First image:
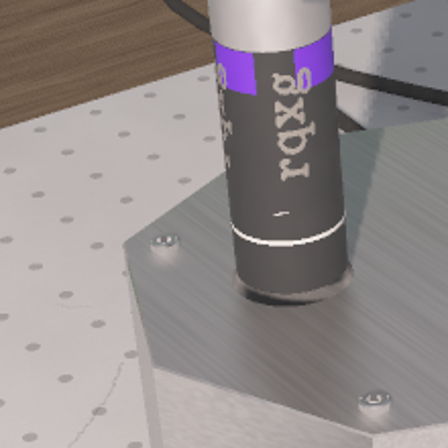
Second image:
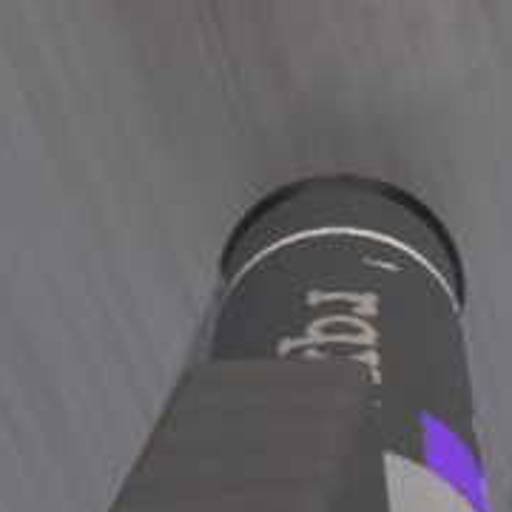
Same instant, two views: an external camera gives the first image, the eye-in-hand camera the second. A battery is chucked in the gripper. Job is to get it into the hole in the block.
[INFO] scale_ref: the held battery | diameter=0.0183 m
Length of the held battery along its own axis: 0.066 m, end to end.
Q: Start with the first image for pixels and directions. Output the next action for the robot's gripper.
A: It's lined up and straight, so slide it straight in.
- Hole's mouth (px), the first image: [292, 275]
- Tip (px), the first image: [292, 267]
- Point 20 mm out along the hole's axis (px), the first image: [282, 164]
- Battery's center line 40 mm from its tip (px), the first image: [271, 35]
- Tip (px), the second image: [341, 296]
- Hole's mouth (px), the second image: [342, 291]
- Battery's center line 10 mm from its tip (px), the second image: [340, 349]
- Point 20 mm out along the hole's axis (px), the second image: [339, 403]
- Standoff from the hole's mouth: 1.6 mm
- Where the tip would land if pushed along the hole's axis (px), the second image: [341, 288]
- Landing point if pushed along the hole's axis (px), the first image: [293, 276]

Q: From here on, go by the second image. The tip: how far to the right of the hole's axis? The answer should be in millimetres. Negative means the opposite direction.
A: 0.0
